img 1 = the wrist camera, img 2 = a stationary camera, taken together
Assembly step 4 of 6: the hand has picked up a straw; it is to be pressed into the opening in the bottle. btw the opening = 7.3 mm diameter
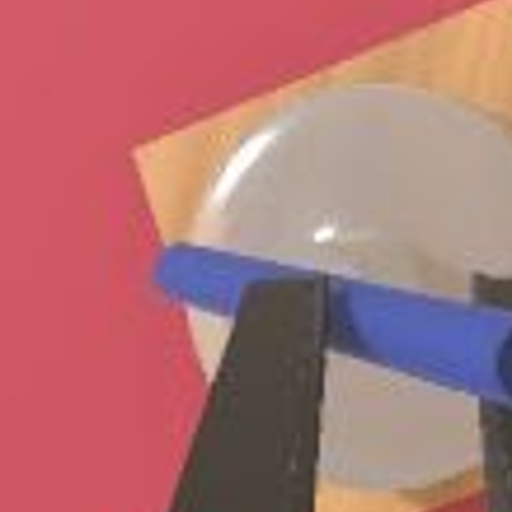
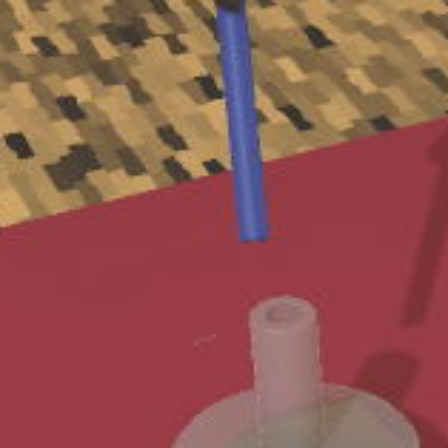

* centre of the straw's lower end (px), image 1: [180, 271]
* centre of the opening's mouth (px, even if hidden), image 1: [311, 303]
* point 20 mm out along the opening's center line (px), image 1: [264, 319]
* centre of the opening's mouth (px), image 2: [282, 313]
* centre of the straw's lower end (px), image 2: [254, 240]
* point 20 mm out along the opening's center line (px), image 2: [275, 227]
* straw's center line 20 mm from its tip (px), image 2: [243, 136]
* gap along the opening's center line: 0.0226 m
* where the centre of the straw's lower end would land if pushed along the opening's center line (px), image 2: [263, 338]
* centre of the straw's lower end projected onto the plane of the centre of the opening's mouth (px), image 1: [241, 258]
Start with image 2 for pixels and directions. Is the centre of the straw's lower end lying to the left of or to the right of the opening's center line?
left
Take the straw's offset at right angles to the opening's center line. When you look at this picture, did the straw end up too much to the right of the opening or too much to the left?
left
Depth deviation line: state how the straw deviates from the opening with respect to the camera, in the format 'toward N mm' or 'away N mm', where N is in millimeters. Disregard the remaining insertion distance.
toward 8.4 mm
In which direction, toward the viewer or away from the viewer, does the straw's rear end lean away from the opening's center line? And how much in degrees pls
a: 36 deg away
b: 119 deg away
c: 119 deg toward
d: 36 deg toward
a
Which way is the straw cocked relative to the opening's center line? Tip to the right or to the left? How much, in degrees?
1 deg right
